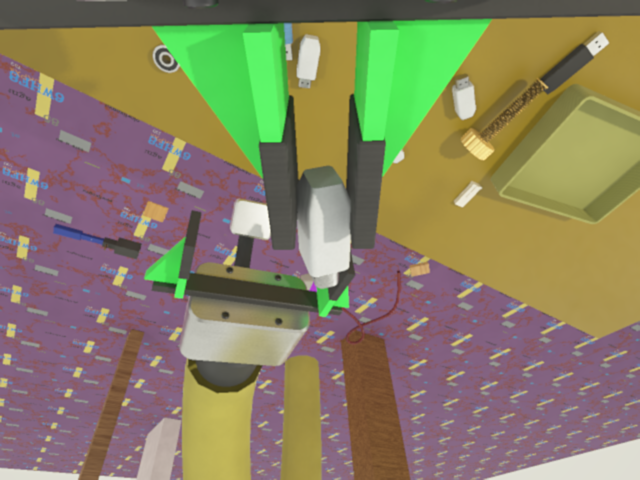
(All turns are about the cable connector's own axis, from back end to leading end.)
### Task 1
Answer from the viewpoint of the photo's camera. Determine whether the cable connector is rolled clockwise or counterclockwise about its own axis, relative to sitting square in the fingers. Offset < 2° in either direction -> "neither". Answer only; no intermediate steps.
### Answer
counterclockwise
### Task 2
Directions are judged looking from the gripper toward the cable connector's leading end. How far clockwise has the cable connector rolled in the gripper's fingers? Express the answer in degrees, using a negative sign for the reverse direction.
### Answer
-18
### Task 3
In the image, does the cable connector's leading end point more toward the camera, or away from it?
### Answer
away
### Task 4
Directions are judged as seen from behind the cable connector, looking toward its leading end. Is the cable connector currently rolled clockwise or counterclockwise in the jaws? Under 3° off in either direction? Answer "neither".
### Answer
counterclockwise
